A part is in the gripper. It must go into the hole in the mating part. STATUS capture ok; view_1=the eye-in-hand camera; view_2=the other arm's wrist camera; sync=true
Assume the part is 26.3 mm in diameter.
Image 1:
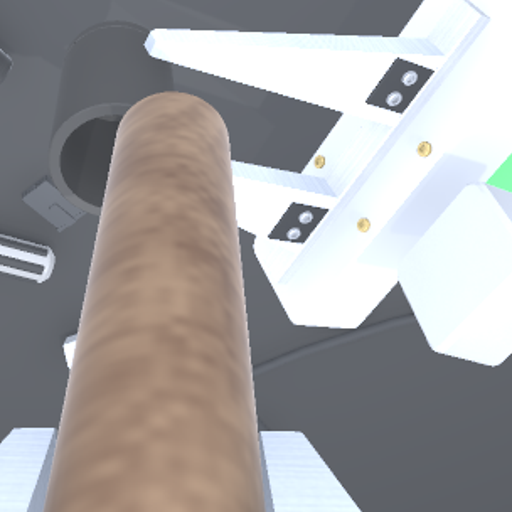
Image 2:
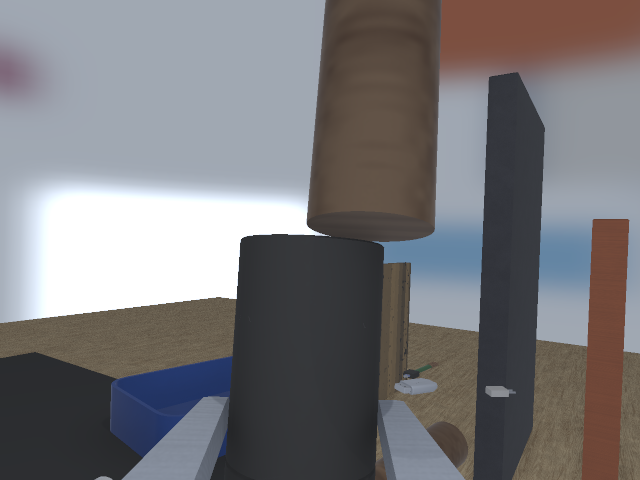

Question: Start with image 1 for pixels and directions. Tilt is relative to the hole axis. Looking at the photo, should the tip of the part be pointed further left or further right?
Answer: It should be pointed further left.

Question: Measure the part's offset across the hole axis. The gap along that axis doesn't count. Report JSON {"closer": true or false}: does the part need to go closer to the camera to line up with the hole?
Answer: {"closer": false}

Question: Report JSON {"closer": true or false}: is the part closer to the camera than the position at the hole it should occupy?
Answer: {"closer": true}

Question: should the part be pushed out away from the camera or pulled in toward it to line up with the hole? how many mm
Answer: pushed out away from the camera, 6 mm

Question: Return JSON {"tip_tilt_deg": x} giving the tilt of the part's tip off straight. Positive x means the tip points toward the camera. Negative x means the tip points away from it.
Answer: {"tip_tilt_deg": -4}

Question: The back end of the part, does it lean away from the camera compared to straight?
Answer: No

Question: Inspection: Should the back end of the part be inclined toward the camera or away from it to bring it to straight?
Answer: The back end should be inclined 4° away from the camera.

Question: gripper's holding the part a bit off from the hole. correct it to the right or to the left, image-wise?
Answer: to the left

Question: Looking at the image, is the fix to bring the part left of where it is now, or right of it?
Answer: The fix is to bring it left.

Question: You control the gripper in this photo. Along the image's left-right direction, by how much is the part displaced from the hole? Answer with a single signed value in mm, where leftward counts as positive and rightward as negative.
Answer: -13 mm
